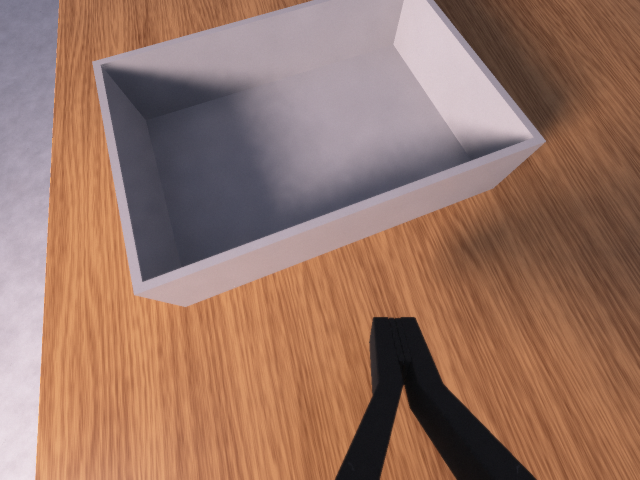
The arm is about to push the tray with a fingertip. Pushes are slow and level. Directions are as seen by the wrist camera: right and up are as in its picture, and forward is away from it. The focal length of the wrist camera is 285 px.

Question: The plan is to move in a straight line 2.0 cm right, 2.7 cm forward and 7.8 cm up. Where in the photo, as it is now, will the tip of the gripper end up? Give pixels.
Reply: (418, 157)

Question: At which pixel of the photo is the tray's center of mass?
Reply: (306, 138)

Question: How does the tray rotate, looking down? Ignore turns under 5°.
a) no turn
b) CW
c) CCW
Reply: c

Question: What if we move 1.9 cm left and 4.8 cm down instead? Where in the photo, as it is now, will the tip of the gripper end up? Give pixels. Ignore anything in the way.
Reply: (343, 448)

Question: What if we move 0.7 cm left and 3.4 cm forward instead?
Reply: (362, 310)
